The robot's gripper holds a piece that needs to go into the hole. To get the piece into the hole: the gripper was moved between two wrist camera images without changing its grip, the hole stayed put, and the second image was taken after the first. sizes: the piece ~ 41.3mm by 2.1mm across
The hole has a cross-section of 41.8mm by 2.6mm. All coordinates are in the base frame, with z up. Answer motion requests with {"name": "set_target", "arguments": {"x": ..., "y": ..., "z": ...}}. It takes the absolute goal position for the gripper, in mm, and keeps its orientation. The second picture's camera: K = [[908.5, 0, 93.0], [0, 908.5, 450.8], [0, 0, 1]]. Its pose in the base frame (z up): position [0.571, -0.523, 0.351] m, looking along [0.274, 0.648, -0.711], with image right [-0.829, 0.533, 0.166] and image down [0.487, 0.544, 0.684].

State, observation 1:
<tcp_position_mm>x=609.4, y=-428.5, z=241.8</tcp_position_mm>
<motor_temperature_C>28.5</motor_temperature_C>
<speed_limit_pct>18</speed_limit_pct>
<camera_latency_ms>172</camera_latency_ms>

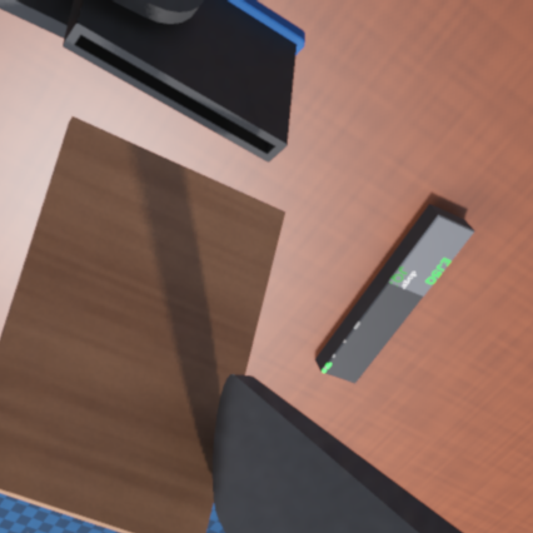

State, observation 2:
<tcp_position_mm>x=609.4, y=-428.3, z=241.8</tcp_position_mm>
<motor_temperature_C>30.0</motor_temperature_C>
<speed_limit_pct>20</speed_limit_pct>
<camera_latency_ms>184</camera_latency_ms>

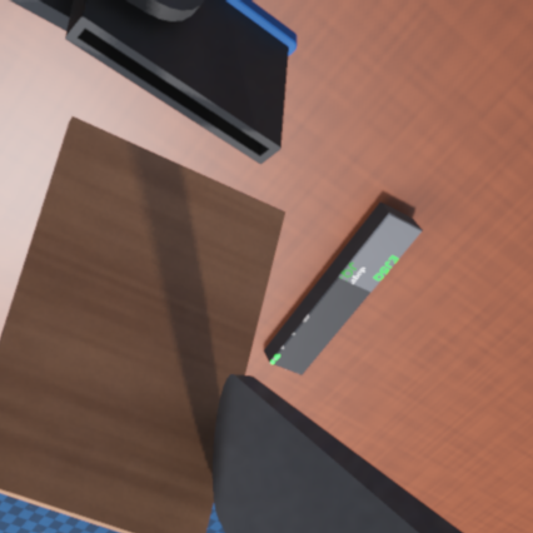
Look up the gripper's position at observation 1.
x=609.4, y=-428.5, z=241.8
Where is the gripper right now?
x=609.4, y=-428.3, z=241.8
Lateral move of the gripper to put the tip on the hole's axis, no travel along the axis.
{"name": "set_target", "arguments": {"x": 610.6, "y": -430.3, "z": 241.5}}
